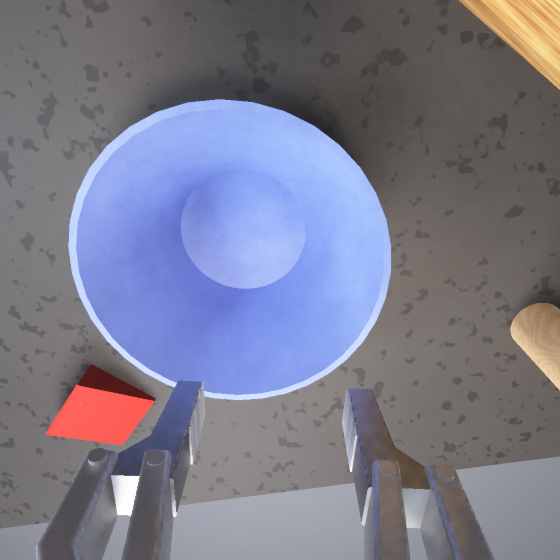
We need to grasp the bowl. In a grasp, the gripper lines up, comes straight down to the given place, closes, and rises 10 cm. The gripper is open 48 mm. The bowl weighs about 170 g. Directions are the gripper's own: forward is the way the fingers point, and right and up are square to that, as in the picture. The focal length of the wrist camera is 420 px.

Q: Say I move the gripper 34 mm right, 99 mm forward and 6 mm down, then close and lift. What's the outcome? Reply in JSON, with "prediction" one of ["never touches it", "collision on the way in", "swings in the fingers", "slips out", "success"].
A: {"prediction": "swings in the fingers"}

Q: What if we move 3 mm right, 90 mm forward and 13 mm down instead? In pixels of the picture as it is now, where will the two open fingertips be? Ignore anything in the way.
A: (240, 308) and (327, 312)

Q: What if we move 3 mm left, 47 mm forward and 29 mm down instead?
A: (217, 380) and (318, 384)
